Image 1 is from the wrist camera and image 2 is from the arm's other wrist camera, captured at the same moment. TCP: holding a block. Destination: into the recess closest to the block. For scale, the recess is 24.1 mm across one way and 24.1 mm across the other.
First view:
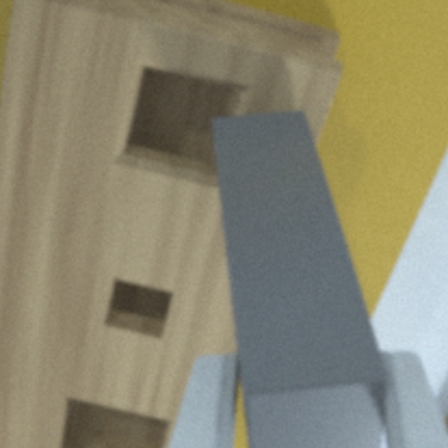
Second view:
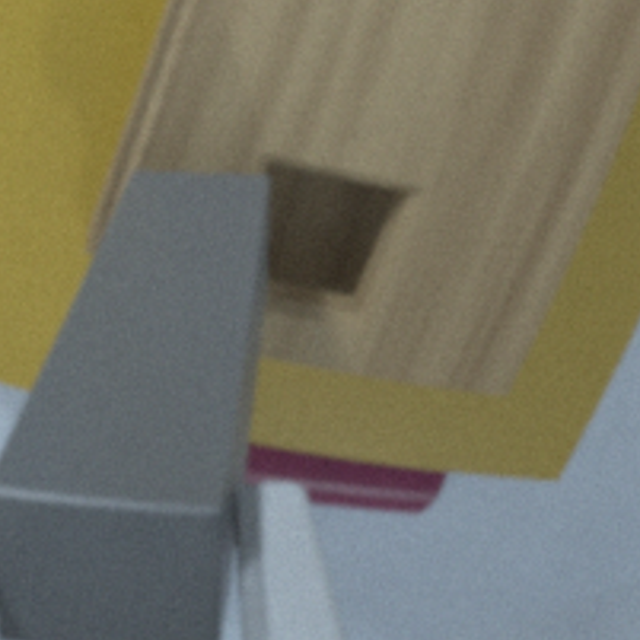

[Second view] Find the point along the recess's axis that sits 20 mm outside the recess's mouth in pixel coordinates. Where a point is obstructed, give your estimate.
[337, 305]
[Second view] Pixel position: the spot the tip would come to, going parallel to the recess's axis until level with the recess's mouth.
[199, 220]
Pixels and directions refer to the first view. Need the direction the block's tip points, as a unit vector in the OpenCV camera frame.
[-0.12, -0.72, 0.68]
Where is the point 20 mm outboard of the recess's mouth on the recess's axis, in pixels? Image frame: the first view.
[166, 164]
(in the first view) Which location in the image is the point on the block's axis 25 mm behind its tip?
[271, 210]
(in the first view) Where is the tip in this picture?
[259, 152]
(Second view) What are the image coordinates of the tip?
[200, 231]
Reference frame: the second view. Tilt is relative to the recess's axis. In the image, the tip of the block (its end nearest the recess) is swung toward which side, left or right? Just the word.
right
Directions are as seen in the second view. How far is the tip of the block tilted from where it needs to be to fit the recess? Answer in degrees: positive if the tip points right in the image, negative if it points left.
+8°
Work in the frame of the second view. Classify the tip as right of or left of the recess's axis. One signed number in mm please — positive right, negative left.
-17
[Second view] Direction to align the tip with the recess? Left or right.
Right
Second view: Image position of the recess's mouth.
[317, 245]
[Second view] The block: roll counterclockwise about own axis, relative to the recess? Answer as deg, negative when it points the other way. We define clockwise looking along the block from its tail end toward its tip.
+18
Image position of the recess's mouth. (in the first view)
[179, 125]
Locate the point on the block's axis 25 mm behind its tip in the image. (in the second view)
[182, 302]
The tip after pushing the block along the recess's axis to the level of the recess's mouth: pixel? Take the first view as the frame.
[261, 144]
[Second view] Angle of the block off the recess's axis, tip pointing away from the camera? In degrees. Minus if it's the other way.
+5
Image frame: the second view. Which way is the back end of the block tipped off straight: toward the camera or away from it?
The back end is tipped toward the camera.
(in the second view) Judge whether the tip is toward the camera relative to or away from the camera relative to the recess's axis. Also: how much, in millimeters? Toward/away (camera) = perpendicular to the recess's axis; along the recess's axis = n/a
Toward, 9 mm
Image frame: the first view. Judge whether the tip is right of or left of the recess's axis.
Right
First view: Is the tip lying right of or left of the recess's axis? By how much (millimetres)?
Right, 20 mm
